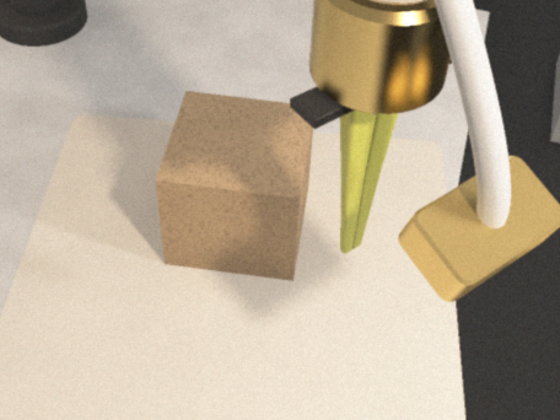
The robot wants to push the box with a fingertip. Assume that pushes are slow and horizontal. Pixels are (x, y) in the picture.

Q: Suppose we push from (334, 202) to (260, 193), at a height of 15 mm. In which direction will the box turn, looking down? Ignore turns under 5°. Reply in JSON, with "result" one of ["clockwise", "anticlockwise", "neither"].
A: {"result": "anticlockwise"}
